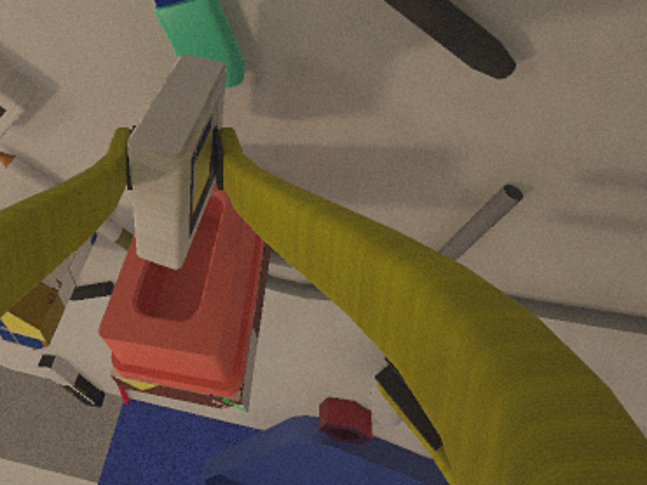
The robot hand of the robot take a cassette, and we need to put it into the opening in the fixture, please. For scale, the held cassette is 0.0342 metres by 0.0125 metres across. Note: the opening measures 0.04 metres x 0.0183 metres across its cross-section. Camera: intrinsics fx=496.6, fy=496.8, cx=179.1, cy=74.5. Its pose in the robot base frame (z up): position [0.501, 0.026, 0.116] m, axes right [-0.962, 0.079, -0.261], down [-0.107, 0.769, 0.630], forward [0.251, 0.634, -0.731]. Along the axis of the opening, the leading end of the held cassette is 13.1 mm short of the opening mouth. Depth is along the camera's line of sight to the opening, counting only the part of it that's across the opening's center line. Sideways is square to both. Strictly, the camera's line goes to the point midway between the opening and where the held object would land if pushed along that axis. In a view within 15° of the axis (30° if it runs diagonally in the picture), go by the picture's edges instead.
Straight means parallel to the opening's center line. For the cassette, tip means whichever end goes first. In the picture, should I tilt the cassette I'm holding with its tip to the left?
No
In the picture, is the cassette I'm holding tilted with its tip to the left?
Yes
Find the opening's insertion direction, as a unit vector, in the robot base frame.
[-0.20, 0.98, 0.00]
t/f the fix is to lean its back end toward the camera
false
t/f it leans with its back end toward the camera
true
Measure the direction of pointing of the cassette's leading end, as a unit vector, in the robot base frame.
[0.08, 1.00, 0.04]
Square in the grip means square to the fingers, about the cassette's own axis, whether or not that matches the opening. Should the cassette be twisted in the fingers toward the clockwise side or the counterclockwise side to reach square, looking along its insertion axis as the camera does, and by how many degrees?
the counterclockwise side, 20.7 degrees
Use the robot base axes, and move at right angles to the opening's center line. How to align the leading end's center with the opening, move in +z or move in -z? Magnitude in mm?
+z, 3.2 mm
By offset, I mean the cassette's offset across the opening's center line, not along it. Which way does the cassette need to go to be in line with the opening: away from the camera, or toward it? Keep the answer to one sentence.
It needs to go toward the camera.
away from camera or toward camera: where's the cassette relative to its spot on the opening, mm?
away from camera, 1.1 mm
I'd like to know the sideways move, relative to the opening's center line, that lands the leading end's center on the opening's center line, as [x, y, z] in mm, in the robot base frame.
[2.5, 0.5, 3.2]
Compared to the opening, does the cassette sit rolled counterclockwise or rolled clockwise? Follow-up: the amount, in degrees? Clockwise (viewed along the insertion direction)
clockwise, 4.8°
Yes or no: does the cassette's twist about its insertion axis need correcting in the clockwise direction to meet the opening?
No
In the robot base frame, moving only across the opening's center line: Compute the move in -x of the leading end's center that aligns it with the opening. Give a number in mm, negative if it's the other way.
-2.5
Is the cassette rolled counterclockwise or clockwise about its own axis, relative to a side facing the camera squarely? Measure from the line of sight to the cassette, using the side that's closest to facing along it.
clockwise
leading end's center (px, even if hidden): (180, 212)
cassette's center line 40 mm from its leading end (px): (181, 105)
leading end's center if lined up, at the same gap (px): (168, 221)
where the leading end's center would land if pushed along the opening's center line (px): (192, 239)
